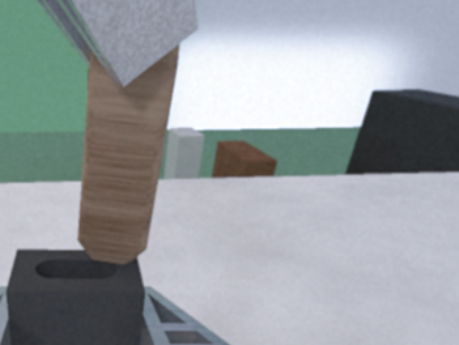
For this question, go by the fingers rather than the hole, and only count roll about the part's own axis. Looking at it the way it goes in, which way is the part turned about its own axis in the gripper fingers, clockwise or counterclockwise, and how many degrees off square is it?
26° clockwise
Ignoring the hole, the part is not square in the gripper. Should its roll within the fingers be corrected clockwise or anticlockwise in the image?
Anticlockwise
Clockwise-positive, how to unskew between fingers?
-26°
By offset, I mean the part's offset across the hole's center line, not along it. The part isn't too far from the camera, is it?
Yes, it is.
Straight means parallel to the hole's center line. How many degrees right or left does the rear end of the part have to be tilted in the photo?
3° left.
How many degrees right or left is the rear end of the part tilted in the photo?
3° right.
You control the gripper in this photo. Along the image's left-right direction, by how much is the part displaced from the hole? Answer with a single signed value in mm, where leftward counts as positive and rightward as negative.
-7.8 mm
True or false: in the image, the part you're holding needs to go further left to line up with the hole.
True
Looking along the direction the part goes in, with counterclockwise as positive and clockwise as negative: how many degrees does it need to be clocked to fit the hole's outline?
11°
